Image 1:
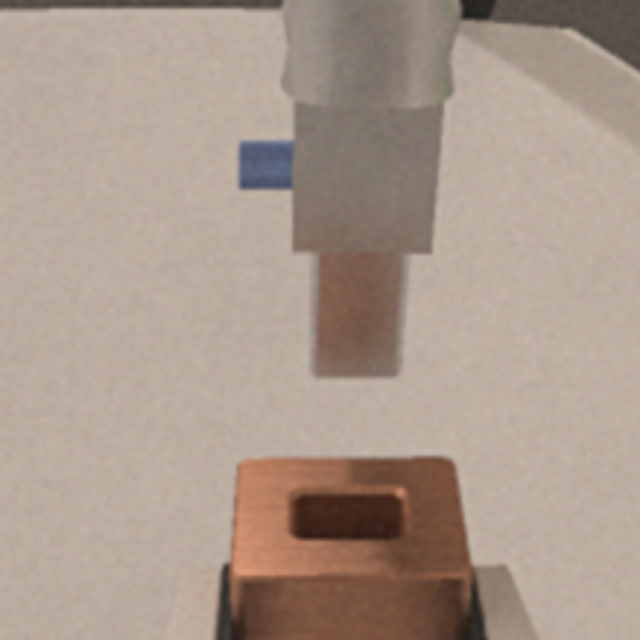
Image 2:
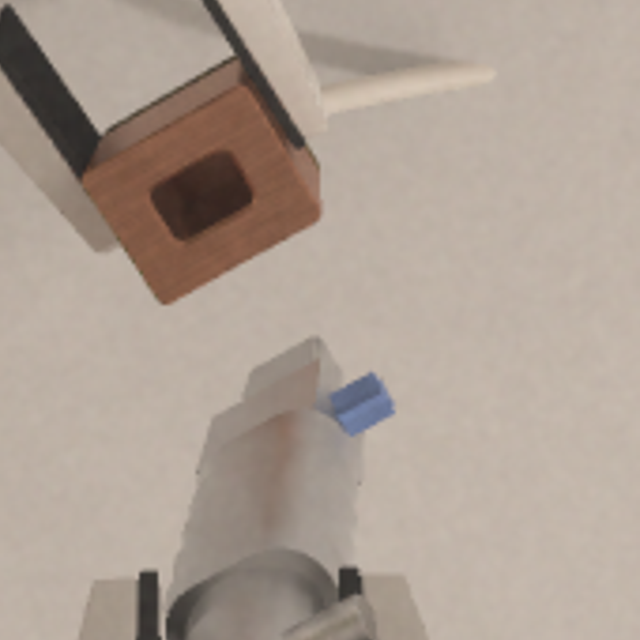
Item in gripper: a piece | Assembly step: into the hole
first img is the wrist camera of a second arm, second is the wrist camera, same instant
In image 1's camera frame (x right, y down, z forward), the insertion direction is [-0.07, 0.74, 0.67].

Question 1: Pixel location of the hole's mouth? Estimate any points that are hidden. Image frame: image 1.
[348, 512]
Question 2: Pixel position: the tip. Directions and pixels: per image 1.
[354, 360]
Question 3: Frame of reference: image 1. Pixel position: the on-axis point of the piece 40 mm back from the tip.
[370, 26]
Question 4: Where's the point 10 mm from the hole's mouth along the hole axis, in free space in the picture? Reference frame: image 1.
[350, 427]
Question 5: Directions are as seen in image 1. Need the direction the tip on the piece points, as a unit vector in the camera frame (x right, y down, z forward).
[-0.09, 0.67, 0.73]
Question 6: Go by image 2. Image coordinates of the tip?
[296, 375]
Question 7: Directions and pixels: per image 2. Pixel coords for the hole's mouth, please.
[201, 197]
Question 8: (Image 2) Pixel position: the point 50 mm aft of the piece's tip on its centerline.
[268, 540]
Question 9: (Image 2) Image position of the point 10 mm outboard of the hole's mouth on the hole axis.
[196, 221]
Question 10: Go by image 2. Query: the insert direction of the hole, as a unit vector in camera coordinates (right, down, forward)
[-0.07, -0.54, 0.84]
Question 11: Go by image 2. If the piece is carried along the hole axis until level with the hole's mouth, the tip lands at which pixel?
[296, 368]
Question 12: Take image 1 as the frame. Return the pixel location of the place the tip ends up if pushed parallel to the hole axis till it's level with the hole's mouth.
[354, 378]
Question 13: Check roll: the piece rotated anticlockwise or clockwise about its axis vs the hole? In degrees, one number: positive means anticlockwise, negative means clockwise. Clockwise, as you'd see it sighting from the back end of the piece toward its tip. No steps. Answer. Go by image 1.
1
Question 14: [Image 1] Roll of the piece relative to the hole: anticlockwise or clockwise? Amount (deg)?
Anticlockwise, 1°
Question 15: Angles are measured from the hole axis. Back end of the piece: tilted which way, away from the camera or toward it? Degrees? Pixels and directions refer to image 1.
Toward the camera, 5°
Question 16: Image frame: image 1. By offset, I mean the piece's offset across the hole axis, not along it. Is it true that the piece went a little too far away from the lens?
Yes
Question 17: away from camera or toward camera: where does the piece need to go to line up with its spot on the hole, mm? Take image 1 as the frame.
toward camera, 25 mm
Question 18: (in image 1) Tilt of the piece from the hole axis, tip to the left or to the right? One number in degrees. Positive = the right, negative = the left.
-1
